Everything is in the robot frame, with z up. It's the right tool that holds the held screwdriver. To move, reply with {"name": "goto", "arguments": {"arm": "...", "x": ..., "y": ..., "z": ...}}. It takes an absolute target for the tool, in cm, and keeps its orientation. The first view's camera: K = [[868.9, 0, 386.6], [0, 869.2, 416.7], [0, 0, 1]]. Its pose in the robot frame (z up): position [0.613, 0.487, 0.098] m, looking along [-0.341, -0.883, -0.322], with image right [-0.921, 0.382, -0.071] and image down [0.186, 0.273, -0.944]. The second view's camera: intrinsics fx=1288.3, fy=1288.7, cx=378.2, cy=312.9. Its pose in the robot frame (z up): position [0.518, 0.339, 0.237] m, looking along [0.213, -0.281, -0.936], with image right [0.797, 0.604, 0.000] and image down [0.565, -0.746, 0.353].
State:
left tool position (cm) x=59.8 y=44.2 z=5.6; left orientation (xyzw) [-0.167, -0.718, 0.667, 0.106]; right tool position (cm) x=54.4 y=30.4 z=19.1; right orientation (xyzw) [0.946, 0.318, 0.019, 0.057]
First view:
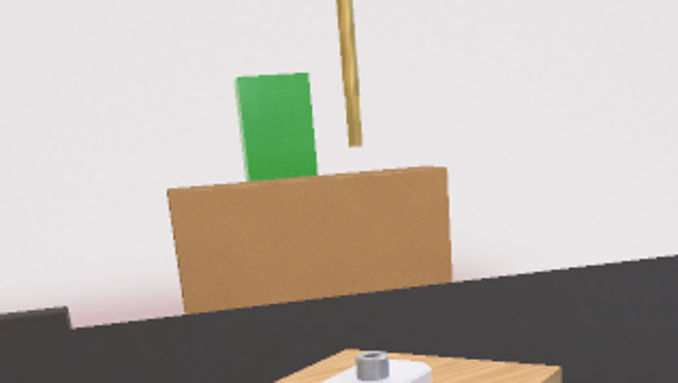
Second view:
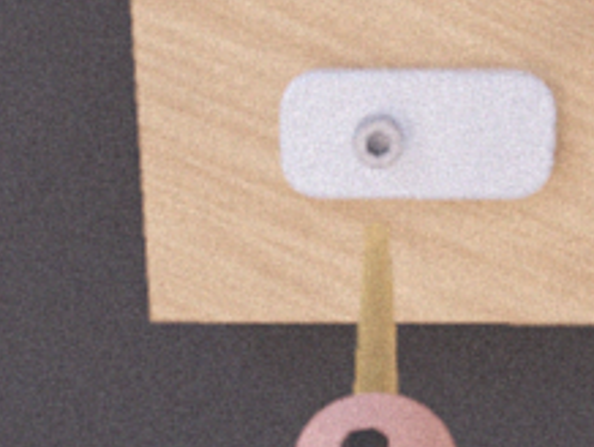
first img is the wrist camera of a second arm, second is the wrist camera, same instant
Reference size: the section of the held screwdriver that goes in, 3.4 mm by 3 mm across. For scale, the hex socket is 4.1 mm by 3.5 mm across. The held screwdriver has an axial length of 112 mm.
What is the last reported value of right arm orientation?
[0.946, 0.318, 0.019, 0.057]
